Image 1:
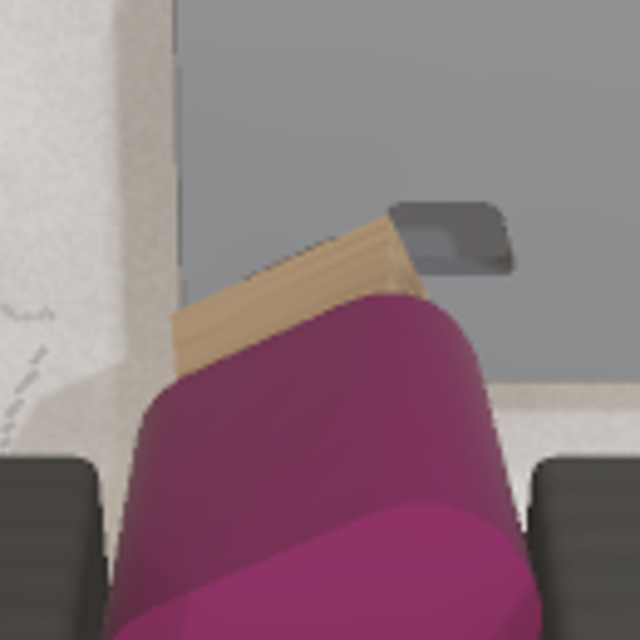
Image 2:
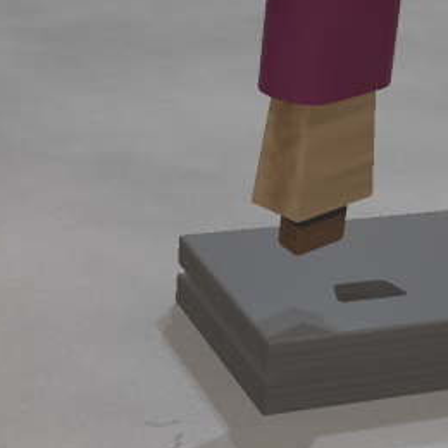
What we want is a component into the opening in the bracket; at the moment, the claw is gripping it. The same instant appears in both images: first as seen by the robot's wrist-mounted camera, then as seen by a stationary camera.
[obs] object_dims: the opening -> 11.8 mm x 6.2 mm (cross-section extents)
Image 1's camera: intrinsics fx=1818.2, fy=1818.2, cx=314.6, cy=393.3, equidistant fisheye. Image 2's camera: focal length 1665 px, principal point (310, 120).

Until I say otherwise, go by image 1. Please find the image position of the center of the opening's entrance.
(443, 239)
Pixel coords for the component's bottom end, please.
(305, 285)
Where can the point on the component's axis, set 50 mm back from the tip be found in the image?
(315, 620)
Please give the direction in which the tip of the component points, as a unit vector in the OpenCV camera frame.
[-0.02, -0.39, 0.92]
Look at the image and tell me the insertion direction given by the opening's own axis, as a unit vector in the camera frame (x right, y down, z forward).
[0.00, -0.38, 0.93]
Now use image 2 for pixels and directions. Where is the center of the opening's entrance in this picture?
(366, 290)
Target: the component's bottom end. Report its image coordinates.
(307, 241)
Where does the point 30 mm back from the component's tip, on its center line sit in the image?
(328, 52)
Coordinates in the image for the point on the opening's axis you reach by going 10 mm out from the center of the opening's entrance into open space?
(372, 231)
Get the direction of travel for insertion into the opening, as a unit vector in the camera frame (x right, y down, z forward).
[-0.08, 0.94, 0.33]
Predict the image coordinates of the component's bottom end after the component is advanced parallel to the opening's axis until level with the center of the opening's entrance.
(302, 299)
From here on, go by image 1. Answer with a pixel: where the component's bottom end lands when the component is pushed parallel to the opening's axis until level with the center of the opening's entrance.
(305, 247)
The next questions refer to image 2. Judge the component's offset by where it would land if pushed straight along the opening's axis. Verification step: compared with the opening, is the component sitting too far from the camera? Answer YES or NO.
NO
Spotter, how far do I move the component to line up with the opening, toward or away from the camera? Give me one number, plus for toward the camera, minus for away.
-5.5 mm
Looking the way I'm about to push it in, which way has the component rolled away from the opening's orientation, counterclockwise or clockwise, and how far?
Counterclockwise, 25.7°.
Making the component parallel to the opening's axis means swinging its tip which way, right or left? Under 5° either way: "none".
none
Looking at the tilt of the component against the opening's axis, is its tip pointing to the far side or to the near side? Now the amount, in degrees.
Far side, 0.5°
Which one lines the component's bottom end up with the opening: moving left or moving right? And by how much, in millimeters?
Right, 9.6 mm
